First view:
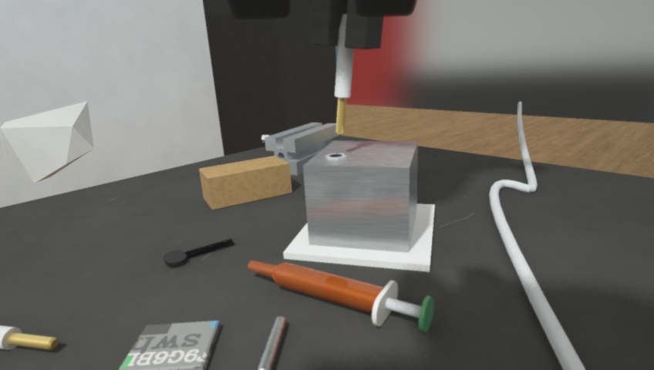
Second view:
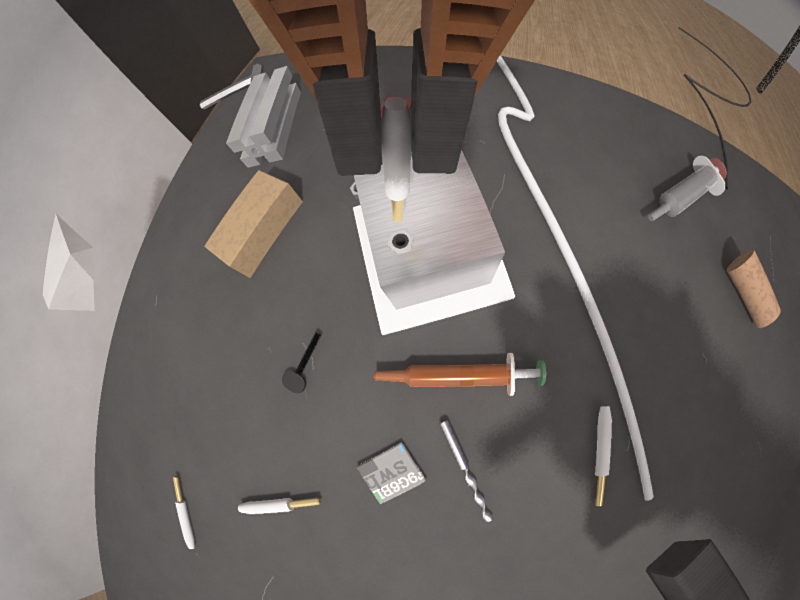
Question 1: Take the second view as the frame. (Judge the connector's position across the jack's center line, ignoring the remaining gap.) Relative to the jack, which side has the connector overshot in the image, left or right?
Right

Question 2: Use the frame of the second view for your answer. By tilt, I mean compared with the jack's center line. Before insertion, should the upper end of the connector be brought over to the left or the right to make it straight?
left

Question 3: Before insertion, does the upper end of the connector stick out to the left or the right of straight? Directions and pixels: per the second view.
right

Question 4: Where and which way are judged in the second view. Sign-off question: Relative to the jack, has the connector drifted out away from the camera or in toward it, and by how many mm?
Out away from the camera, 4.1 mm

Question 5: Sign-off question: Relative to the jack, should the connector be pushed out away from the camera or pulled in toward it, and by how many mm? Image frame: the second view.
In toward the camera, 4.1 mm

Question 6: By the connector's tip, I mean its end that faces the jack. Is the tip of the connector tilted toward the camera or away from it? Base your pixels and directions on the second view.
away

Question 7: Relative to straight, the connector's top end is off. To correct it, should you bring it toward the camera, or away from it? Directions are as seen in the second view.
away
